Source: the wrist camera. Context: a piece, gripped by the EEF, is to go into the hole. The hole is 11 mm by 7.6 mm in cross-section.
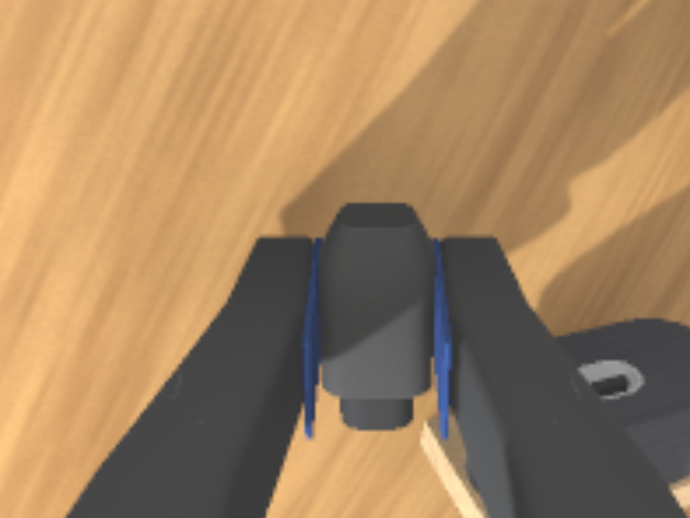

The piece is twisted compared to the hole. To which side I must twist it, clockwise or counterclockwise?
Counterclockwise

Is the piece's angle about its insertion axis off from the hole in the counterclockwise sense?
No.

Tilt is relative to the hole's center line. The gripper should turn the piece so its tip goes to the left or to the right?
So the tip goes to the left.

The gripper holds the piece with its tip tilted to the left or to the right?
The tip is tilted to the right.

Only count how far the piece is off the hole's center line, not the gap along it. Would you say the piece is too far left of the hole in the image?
Yes

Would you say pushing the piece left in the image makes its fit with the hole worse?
Yes

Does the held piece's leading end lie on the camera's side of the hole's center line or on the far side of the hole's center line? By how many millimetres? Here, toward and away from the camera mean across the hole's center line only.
Camera's side, 20.3 mm

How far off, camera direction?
20.3 mm too close to the camera.

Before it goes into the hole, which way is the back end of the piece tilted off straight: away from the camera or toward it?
The back end is tilted 4.8° away from the camera.

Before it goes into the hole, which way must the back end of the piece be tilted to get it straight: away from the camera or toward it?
The back end must be tilted 4.8° toward the camera.

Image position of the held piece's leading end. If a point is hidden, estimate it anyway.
(377,417)

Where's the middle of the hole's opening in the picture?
(606,379)

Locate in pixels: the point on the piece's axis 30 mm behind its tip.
(377,245)

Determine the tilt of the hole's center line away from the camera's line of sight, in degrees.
50.6°

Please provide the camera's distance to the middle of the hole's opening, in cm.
17.6 cm

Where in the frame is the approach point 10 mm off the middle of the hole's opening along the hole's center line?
(618,333)

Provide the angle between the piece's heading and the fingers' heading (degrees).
90.0°

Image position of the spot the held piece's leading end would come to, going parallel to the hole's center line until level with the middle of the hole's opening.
(375,426)

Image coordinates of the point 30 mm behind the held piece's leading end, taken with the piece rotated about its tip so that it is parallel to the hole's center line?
(398,258)

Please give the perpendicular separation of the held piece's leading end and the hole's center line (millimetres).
38.8 mm
